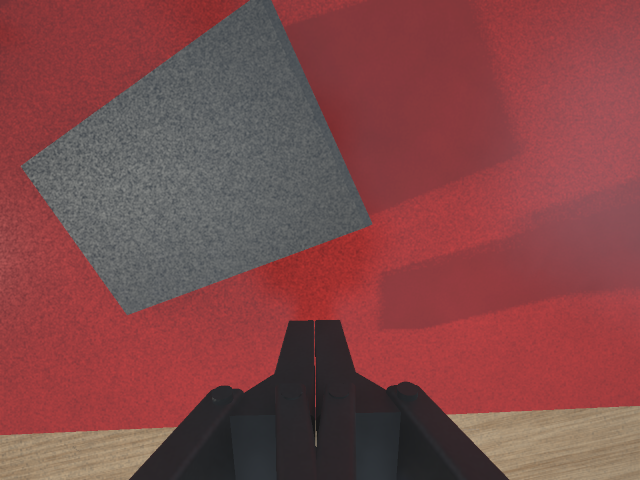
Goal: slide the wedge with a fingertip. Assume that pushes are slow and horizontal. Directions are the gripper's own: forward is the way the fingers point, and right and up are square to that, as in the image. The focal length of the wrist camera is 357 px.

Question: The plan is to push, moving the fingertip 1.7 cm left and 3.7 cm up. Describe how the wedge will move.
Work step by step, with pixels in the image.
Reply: The push goes from (314, 351) to (256, 244).
In the image, it goes mostly up.
The center of mass is at (222, 171). Projected to the push's height, it's at (215, 173).
The push's line passes through the center of mass.
Pushing up, through the center of mass, slides it with almost no turn.
Answer: It slides along with almost no turn.

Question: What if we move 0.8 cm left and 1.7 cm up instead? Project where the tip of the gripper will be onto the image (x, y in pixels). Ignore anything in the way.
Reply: (289, 303)
